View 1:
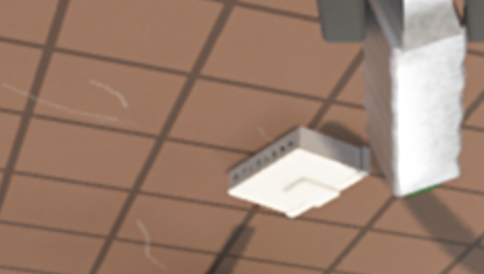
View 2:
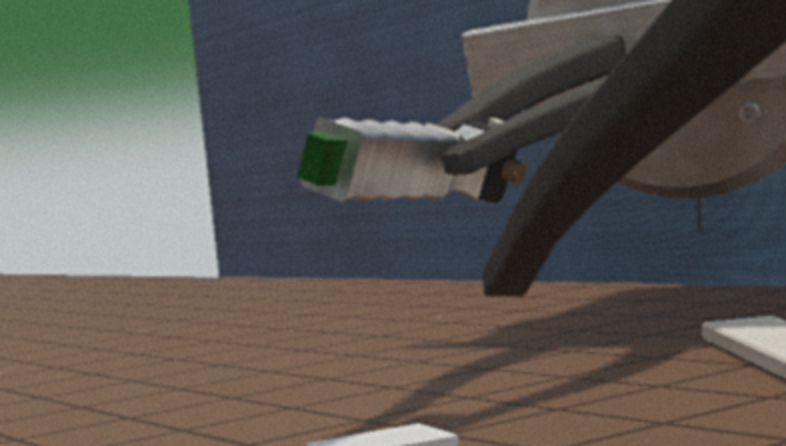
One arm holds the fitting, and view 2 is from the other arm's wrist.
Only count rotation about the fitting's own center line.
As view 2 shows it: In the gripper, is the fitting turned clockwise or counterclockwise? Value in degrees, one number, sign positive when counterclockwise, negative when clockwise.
-21.8
